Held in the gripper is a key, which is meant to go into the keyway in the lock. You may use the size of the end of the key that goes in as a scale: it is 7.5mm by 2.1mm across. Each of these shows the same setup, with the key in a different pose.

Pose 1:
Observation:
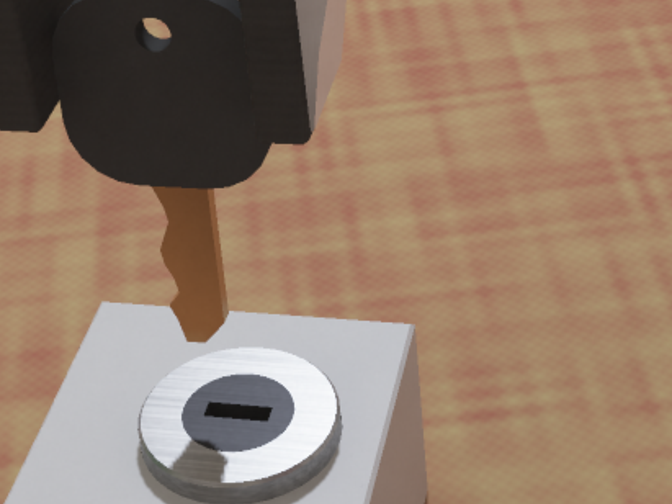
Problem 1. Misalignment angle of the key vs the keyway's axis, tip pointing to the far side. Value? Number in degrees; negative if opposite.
-3
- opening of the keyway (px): (238, 412)
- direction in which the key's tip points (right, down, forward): [0.10, 0.87, 0.48]
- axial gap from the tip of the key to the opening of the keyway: 0.0095 m

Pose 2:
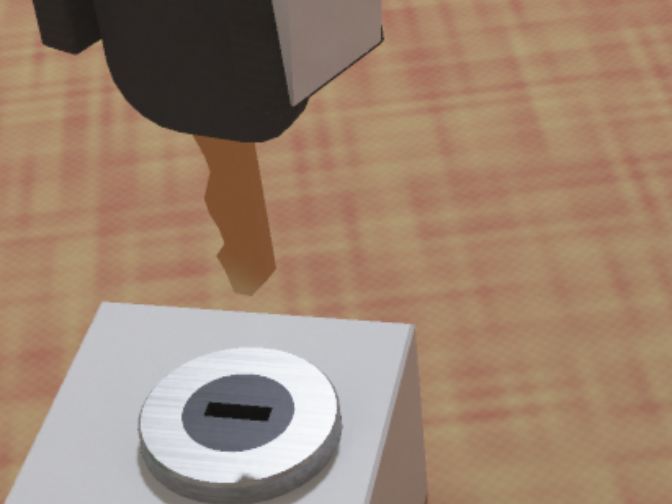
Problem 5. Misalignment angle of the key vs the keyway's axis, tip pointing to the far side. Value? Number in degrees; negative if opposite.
-2
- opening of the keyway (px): (238, 412)
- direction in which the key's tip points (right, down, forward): [0.15, 0.85, 0.50]
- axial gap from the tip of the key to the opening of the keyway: 0.0162 m

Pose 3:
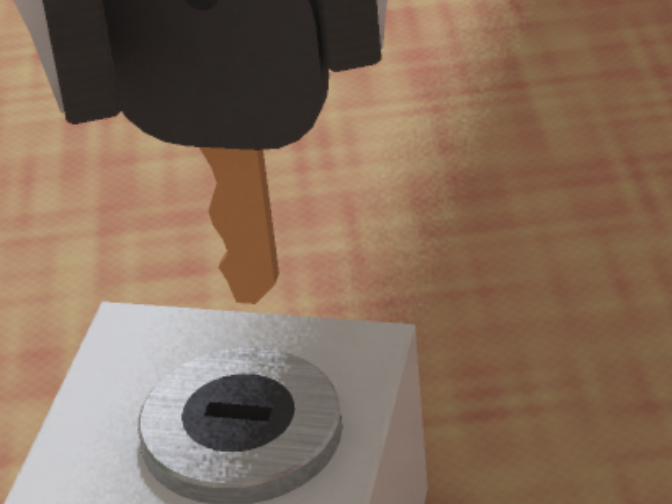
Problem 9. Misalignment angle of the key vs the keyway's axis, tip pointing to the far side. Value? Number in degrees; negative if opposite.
0
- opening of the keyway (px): (238, 412)
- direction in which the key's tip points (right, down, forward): [0.11, 0.84, 0.53]
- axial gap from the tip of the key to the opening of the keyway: 0.0163 m

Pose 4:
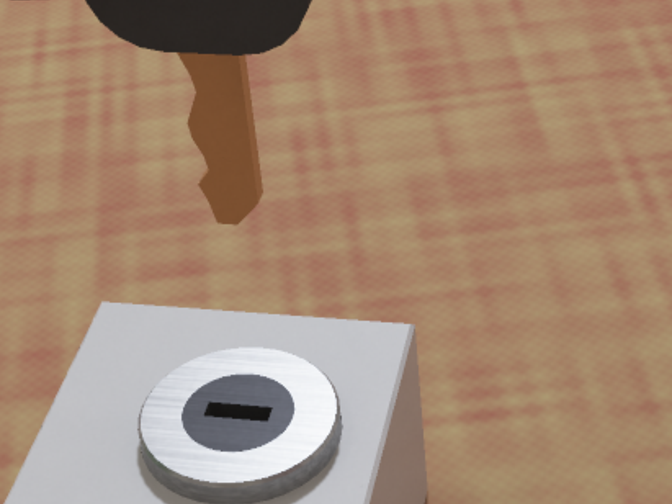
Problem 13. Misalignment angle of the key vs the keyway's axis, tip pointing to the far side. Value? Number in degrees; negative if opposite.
0
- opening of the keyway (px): (238, 412)
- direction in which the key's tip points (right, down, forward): [0.11, 0.84, 0.53]
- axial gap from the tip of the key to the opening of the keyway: 0.0312 m

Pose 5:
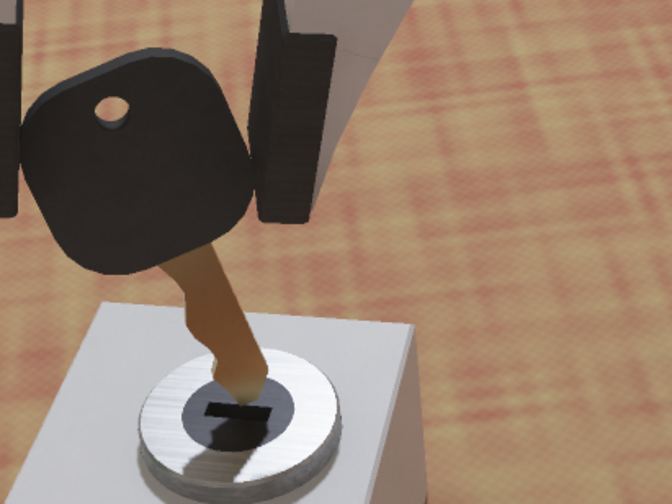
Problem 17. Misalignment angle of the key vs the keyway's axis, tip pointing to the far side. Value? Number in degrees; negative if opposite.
-9
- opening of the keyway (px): (238, 412)
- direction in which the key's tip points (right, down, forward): [0.37, 0.85, 0.38]
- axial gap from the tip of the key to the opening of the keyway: 0.0015 m

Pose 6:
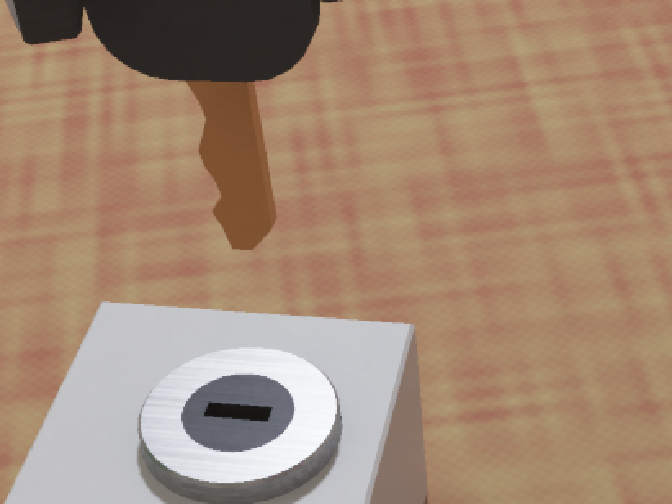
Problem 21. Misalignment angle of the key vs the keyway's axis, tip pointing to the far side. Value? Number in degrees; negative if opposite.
-1
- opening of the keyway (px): (238, 412)
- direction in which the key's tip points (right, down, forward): [0.15, 0.84, 0.52]
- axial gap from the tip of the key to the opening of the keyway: 0.0284 m

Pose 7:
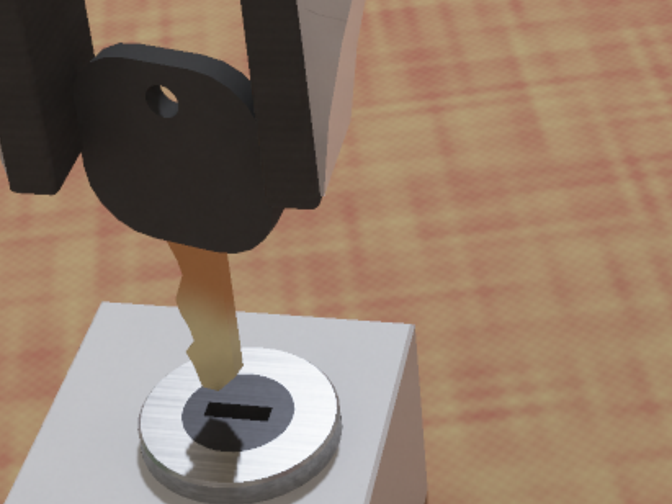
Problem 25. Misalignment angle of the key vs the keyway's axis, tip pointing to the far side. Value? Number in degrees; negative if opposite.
0
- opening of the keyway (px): (238, 412)
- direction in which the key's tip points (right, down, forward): [0.11, 0.84, 0.53]
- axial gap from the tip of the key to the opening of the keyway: 0.0037 m

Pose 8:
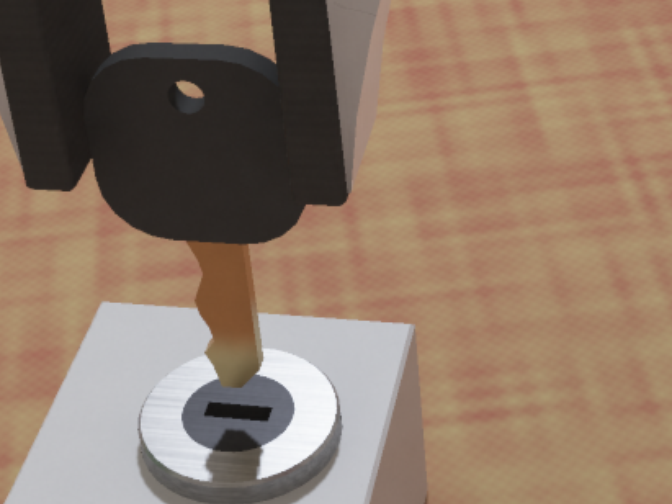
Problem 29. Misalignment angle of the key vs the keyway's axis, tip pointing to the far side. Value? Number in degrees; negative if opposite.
0
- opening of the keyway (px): (238, 412)
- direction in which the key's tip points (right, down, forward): [0.11, 0.84, 0.53]
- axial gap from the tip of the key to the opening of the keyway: 0.0047 m
